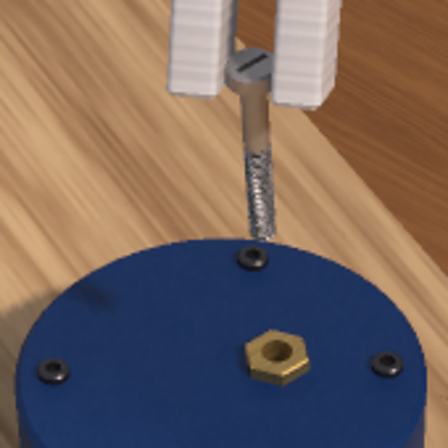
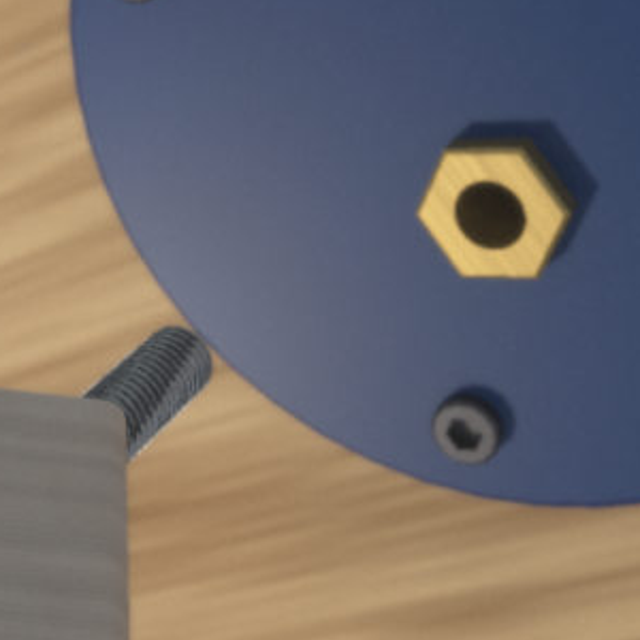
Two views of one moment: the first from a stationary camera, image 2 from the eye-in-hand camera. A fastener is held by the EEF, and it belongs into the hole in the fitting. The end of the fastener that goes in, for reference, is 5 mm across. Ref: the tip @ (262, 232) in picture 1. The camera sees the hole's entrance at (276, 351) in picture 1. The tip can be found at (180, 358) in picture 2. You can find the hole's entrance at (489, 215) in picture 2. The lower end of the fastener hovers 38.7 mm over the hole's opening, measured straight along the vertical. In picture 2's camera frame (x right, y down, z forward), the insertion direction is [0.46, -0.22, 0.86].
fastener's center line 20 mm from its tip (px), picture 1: (257, 145)
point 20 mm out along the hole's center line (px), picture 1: (276, 272)
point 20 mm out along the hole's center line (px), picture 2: (418, 310)
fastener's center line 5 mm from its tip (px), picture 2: (148, 388)
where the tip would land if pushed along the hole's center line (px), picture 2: (370, 168)
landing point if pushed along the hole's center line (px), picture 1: (264, 389)
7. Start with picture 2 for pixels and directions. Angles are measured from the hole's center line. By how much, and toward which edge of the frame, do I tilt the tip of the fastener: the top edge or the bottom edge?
2° toward the top edge
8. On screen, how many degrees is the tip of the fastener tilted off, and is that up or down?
2°, down
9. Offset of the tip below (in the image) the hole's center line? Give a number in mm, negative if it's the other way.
-2.3
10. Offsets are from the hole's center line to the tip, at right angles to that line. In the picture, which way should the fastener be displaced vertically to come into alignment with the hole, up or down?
Down
